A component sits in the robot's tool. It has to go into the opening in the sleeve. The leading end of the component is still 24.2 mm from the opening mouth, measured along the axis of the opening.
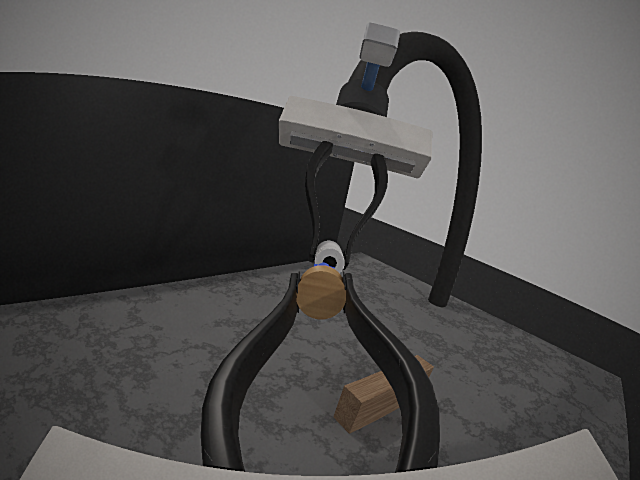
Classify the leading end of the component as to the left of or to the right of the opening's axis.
left
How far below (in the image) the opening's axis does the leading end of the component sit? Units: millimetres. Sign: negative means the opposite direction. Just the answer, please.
-1
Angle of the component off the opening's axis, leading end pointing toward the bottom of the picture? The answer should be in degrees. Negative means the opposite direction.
1.2
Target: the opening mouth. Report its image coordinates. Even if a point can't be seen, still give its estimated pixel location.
(329, 263)
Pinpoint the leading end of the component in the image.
(323, 269)
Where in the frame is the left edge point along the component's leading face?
(316, 269)
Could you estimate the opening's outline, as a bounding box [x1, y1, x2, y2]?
[322, 256, 336, 270]
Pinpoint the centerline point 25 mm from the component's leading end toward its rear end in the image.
(322, 277)
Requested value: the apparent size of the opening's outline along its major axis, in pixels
14
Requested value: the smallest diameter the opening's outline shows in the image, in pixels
14
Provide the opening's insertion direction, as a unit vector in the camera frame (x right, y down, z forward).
[0.01, -0.14, 0.99]
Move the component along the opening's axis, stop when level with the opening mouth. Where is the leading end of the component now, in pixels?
(323, 262)
